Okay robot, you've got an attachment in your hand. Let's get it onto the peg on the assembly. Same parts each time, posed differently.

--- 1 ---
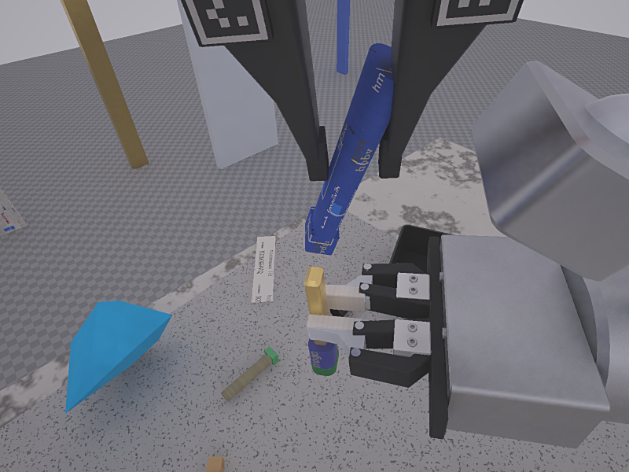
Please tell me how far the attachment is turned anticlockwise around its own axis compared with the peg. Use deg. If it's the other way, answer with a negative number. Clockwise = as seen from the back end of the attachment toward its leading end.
13

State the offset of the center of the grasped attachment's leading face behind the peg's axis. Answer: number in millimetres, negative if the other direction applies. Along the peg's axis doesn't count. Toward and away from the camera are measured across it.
-1.8

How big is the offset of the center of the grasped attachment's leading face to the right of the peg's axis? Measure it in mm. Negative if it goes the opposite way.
4.1

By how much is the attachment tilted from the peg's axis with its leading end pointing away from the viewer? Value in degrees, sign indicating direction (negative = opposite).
7
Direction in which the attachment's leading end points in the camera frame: [-0.25, 0.65, 0.72]

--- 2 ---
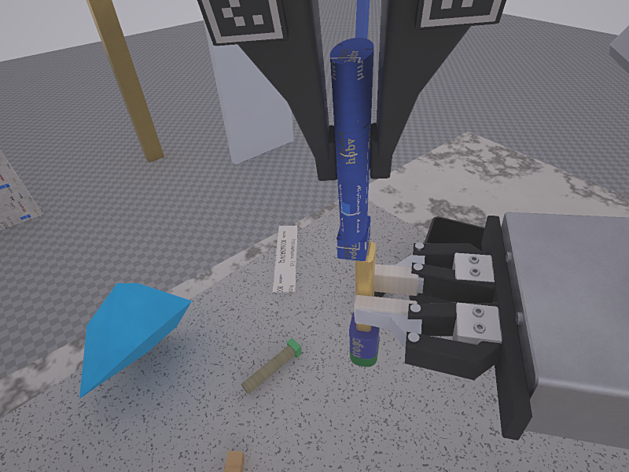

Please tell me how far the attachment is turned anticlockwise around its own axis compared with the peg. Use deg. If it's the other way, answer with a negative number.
1

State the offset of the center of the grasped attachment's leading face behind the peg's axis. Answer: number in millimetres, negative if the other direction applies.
0.6

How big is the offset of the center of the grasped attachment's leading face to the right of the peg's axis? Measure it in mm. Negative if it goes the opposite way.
-5.0

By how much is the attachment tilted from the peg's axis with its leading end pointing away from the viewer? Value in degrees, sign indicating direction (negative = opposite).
0
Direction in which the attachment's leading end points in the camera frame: [0.08, 0.74, 0.67]

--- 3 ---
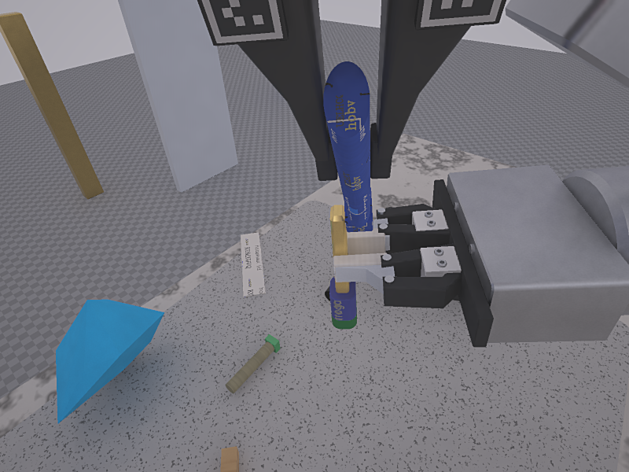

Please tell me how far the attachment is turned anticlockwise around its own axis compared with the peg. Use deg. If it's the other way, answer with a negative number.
0

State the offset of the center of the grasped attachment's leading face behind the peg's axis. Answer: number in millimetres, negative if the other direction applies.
-10.6

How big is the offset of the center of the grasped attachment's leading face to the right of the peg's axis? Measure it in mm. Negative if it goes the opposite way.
10.2

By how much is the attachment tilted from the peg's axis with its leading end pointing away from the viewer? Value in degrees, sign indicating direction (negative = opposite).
30
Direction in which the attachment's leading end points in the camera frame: [0.15, 0.34, 0.93]

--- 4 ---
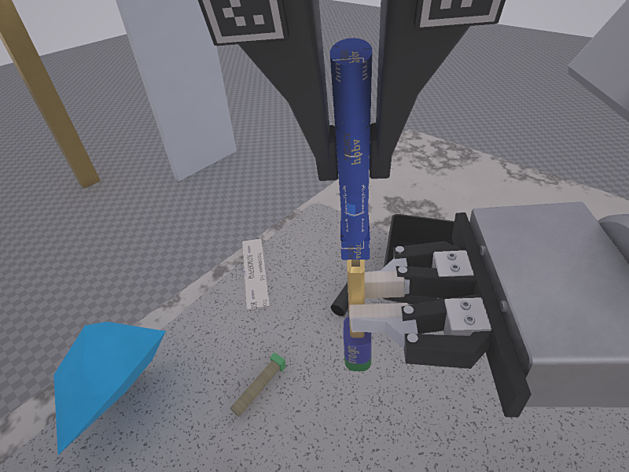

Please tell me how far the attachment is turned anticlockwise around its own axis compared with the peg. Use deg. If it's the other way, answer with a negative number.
0

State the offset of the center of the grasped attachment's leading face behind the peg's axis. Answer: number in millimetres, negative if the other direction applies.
0.0

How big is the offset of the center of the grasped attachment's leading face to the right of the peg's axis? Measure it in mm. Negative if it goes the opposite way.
0.0

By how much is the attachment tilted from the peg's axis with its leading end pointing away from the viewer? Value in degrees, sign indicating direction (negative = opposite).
0
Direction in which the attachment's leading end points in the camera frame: [0.09, 0.73, 0.68]

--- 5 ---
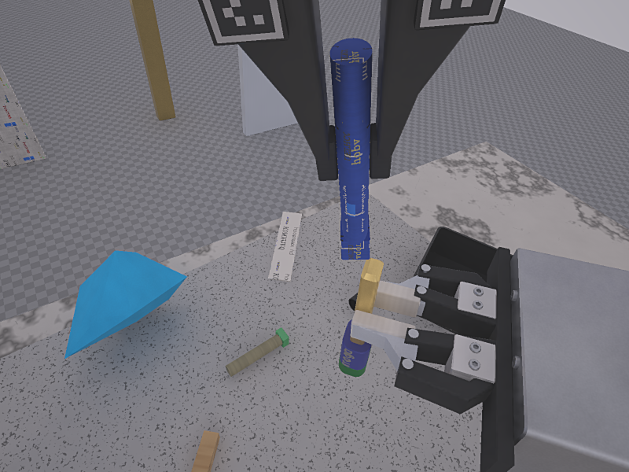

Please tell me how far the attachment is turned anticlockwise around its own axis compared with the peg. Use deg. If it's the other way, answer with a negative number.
16

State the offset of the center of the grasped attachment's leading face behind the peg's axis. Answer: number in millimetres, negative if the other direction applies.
7.0

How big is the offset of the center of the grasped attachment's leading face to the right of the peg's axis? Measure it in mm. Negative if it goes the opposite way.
-9.2

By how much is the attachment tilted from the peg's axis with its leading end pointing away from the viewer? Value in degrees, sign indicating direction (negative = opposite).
-1
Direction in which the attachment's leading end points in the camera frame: [0.09, 0.73, 0.68]

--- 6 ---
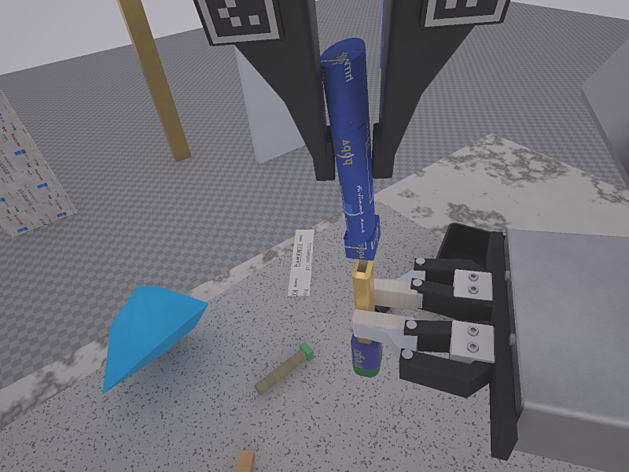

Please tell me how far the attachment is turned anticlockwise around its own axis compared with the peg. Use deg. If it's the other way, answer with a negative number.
0

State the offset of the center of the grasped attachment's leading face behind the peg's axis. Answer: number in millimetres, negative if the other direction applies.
2.8

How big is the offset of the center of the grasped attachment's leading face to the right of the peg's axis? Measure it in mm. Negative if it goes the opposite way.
0.8

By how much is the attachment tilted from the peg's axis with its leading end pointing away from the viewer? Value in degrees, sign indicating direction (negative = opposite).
0
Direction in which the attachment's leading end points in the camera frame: [0.16, 0.73, 0.66]

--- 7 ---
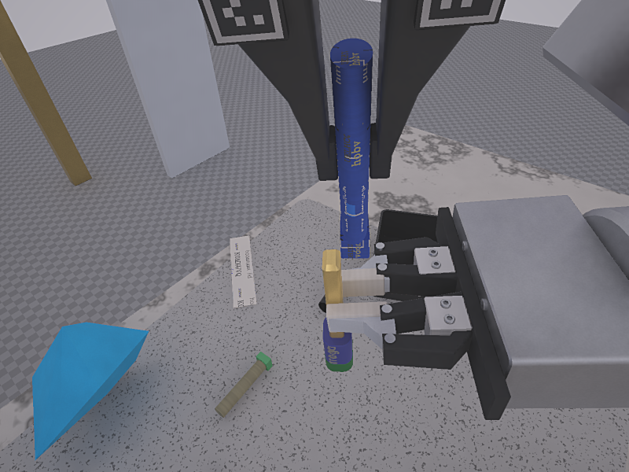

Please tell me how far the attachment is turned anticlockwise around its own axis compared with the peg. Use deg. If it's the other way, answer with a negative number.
-1

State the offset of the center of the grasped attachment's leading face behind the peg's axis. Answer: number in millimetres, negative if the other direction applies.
5.6

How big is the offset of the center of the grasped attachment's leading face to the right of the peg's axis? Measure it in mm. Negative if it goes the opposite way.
10.8

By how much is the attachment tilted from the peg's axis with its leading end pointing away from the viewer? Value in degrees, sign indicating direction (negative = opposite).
1
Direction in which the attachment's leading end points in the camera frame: [0.09, 0.71, 0.69]
